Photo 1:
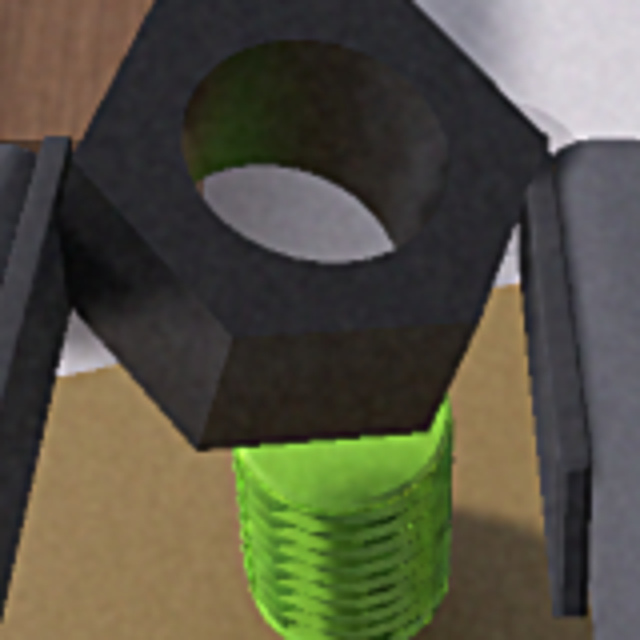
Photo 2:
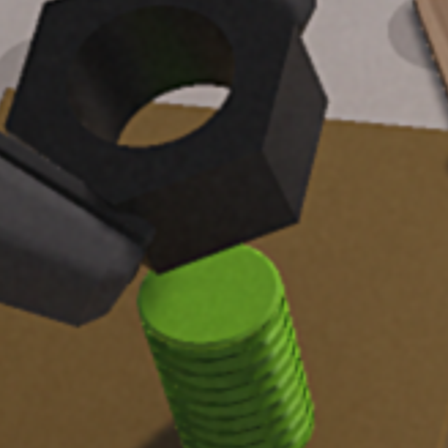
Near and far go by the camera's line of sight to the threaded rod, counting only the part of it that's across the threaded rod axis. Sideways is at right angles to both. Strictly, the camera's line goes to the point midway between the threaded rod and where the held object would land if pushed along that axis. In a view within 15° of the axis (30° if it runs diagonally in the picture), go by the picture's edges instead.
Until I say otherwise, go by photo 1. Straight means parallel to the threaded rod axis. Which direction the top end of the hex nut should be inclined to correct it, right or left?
It should be inclined to the left.
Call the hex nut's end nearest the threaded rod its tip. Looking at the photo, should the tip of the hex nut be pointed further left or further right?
It should be pointed further right.
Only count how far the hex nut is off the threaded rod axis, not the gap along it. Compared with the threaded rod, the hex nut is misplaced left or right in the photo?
Left
